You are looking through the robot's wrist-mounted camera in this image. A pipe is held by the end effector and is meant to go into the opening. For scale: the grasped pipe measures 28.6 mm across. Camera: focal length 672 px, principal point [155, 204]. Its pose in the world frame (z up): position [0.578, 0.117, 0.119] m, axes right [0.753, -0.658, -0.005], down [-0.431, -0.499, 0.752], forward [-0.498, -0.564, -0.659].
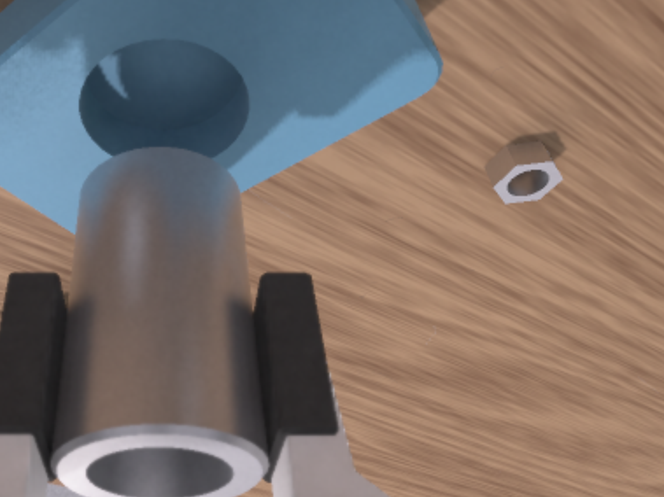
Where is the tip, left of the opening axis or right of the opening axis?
left
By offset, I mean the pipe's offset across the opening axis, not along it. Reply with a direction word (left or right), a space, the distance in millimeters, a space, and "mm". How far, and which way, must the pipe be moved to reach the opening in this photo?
right 0.7 mm
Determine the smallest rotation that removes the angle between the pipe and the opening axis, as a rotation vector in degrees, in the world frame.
[0, 0, 0]
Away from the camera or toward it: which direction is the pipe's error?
Away from the camera.
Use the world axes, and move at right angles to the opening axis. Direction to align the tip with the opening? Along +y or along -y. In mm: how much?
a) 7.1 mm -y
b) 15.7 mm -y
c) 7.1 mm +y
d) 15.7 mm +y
c
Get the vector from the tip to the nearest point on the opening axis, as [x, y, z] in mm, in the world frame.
[7.1, 7.1, 0.0]
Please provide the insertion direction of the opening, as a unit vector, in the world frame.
[0.00, 0.00, -1.00]
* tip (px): [160, 205]
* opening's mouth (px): [164, 110]
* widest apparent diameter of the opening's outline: 170 px
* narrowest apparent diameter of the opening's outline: 130 px
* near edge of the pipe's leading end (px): [159, 146]
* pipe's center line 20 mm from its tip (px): [159, 300]
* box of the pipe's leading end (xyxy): [79, 147, 240, 253]
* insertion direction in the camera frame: [0.01, -0.75, 0.66]
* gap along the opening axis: 13.8 mm
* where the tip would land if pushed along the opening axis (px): [160, 150]
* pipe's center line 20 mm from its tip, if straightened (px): [159, 300]
